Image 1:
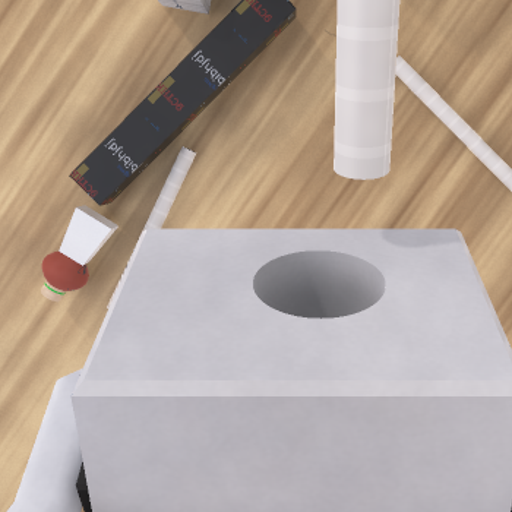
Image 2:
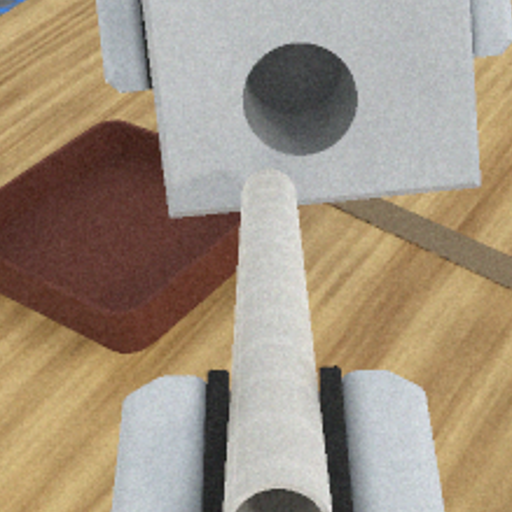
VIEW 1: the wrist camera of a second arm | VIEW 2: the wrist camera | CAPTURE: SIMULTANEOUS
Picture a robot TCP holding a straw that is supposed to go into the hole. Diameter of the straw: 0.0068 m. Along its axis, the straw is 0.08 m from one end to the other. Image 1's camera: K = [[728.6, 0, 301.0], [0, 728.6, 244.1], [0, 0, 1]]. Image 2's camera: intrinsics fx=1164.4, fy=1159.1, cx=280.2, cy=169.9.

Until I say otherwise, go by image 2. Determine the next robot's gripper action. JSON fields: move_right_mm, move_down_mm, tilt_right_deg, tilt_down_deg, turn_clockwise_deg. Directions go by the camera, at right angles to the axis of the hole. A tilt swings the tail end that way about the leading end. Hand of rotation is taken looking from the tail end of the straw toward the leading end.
{"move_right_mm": 4.3, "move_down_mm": -10.5, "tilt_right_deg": 0, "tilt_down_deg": 0, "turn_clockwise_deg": 0}
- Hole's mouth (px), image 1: [319, 281]
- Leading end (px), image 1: [361, 168]
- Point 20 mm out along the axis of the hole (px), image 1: [321, 114]
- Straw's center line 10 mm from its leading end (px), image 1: [364, 87]
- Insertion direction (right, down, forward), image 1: [0.00, 0.89, 0.46]
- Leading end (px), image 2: [268, 194]
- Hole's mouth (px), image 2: [300, 99]
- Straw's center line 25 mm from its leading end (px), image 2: [270, 255]
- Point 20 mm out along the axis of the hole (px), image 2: [305, 130]
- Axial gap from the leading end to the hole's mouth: 10 mm
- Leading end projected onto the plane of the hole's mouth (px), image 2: [268, 175]
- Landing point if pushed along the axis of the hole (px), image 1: [358, 242]
